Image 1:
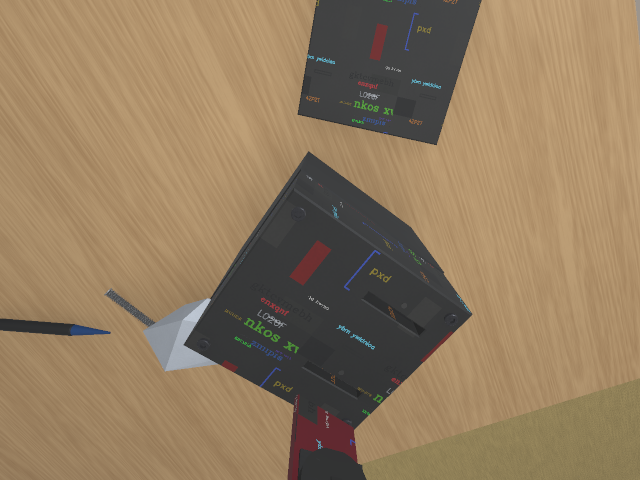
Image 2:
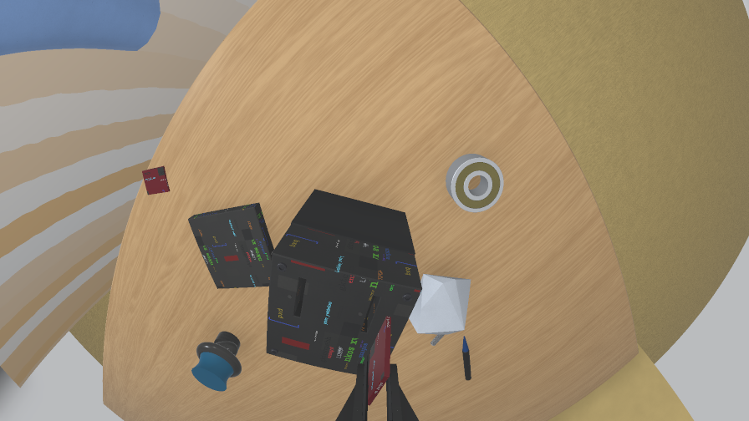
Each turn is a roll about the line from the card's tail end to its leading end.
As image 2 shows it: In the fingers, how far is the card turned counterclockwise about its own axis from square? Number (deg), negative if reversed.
-17.4
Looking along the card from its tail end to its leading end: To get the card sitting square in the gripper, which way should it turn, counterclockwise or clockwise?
counterclockwise
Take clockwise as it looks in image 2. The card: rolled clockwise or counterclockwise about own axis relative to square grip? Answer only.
clockwise
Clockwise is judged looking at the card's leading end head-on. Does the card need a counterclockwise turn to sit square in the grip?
no
